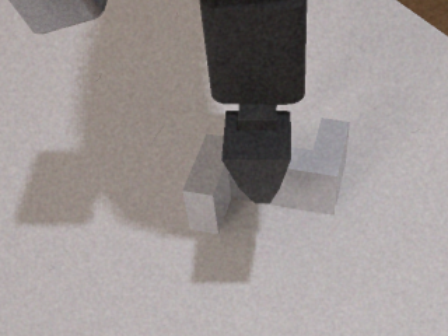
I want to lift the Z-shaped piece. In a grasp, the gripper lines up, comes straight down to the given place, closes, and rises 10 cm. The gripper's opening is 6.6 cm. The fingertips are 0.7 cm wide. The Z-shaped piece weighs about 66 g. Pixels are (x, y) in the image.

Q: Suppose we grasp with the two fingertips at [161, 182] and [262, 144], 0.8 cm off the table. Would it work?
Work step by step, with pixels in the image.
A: Way in: clear.
The fingers overlap it by 2.5 cm from their tips.
They meet a corner or a slope.
That's too steep for friction to hold.
Answer: No.
